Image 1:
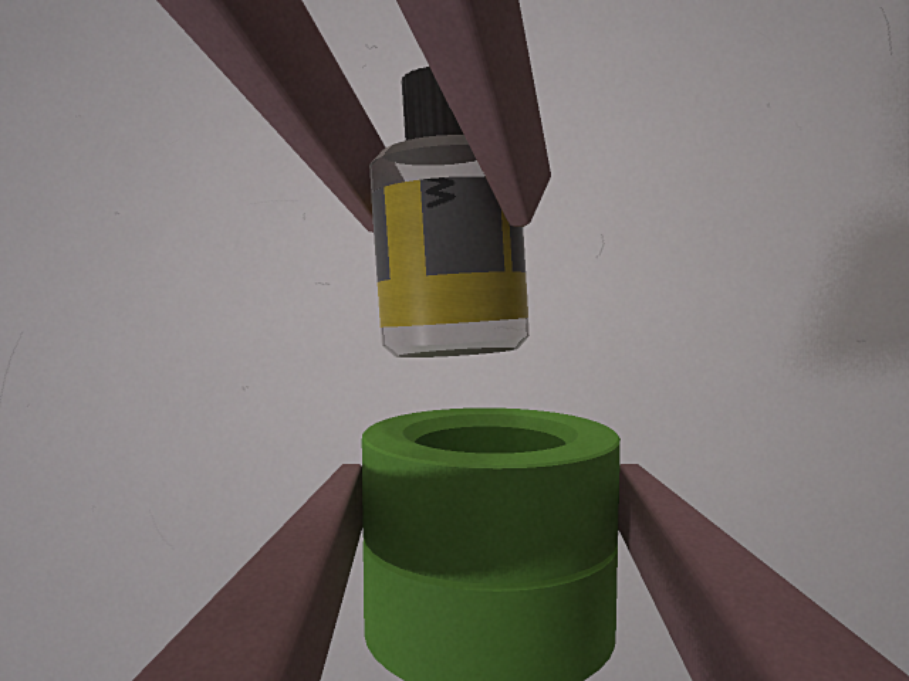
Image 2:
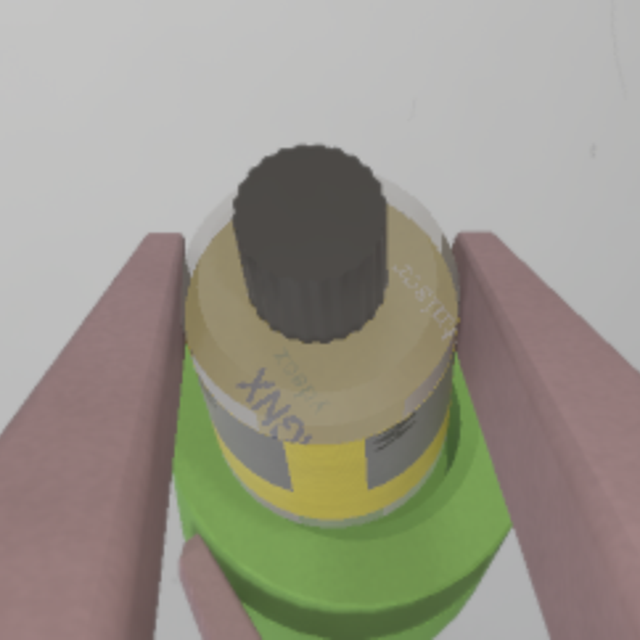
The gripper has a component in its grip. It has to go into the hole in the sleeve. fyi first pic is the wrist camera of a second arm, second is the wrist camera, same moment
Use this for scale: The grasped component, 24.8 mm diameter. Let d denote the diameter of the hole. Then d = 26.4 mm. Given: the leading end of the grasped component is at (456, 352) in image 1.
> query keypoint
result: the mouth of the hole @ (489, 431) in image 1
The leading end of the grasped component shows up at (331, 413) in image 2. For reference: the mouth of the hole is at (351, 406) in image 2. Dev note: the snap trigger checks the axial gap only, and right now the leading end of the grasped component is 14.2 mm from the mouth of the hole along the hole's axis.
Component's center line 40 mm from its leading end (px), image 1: (440, 112)
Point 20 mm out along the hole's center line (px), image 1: (490, 316)
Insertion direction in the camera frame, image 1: [0.00, 1.00, 0.09]
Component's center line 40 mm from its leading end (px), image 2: (312, 242)
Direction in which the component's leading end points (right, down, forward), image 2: [0.09, 0.60, 0.79]
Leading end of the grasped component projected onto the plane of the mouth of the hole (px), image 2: (325, 454)
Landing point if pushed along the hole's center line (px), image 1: (456, 435)

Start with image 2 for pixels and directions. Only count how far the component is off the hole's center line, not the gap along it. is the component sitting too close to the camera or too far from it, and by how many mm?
too close to the camera, 6 mm

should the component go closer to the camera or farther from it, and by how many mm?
farther from the camera, 6 mm

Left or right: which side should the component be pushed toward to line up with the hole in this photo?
right

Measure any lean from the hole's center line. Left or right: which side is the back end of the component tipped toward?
Left

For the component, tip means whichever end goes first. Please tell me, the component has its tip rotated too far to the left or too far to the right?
Too far to the right.

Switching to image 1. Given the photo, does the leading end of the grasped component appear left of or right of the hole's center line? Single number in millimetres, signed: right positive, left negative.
-6
